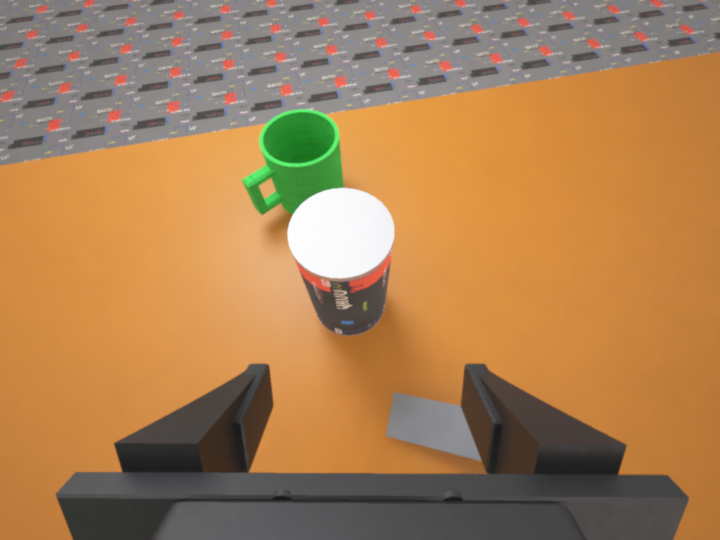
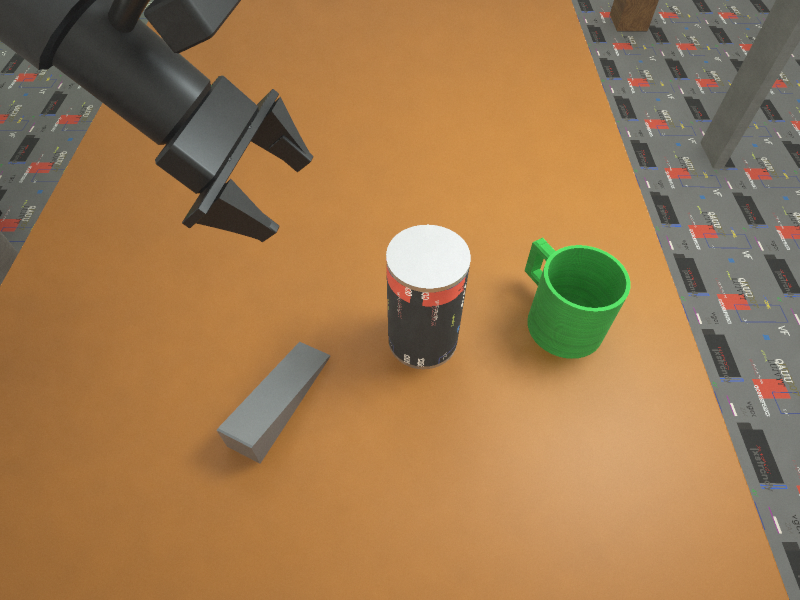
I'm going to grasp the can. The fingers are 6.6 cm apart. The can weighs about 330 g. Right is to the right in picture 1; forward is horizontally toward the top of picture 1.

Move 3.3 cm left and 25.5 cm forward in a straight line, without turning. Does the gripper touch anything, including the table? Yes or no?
No
